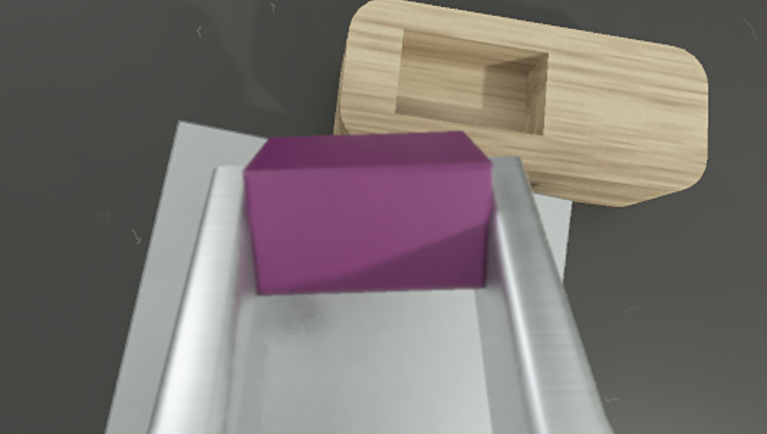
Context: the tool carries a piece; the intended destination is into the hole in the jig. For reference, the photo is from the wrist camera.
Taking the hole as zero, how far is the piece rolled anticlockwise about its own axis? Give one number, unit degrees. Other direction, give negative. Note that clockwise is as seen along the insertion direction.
10

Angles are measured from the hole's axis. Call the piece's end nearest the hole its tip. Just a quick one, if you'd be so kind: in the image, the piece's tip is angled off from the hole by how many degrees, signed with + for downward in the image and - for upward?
-29°

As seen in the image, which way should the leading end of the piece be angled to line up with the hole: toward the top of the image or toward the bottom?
bottom

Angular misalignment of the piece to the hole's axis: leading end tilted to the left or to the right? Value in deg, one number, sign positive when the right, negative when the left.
6

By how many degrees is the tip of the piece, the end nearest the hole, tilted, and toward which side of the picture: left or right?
6° to the right

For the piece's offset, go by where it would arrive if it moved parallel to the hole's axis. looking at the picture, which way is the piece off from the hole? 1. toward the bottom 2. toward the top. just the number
1

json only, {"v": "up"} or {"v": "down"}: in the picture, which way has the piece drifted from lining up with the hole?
{"v": "down"}

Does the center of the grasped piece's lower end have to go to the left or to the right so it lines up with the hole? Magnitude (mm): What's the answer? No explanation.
Right, 27.3 mm

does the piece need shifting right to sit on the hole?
yes

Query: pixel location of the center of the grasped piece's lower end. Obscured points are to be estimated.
(367, 185)

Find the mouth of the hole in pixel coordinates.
(473, 82)

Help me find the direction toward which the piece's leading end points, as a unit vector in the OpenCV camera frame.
[0.00, -0.36, 0.93]

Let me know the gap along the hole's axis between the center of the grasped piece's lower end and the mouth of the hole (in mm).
21.2 mm

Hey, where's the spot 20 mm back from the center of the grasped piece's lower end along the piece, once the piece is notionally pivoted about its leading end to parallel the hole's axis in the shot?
(386, 155)

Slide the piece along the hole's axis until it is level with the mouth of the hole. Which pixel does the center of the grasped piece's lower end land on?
(354, 206)

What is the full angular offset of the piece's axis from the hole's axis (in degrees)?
29 deg
